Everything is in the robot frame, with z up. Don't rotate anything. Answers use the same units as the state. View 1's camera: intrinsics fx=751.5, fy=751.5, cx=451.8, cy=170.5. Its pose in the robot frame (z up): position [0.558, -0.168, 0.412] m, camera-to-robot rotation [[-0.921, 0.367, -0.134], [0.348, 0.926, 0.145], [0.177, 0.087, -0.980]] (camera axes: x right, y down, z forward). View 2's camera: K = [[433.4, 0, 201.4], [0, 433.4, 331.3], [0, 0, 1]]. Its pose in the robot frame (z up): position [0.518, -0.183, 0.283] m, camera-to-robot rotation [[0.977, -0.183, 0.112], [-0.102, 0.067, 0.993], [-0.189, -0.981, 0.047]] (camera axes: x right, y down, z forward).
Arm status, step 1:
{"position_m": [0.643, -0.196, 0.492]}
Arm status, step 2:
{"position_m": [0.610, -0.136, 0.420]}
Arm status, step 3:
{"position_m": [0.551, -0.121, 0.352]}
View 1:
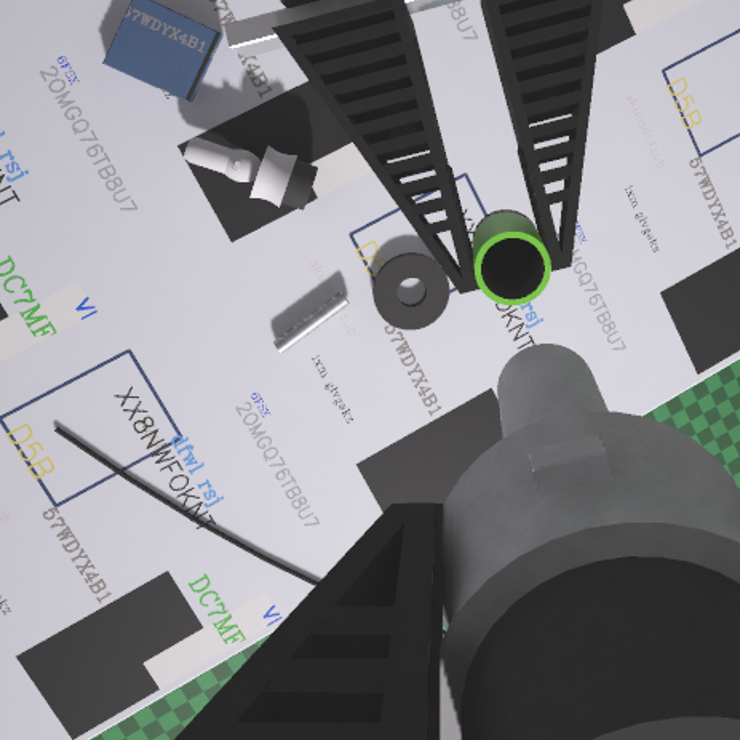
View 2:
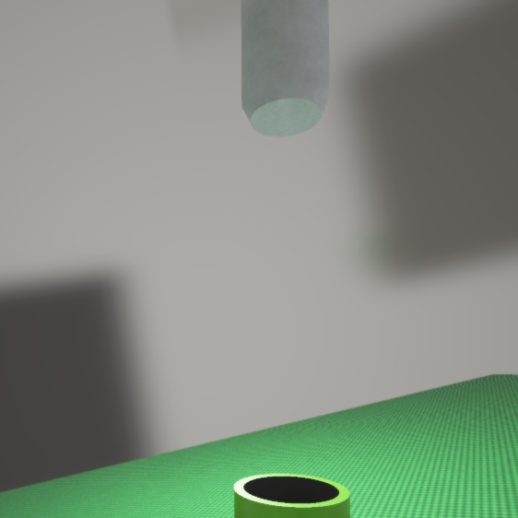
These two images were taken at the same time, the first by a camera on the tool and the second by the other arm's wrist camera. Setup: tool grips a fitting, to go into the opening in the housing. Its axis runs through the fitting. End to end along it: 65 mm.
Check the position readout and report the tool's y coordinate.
-0.121

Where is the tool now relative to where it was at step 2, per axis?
[-0.059, 0.015, -0.068]
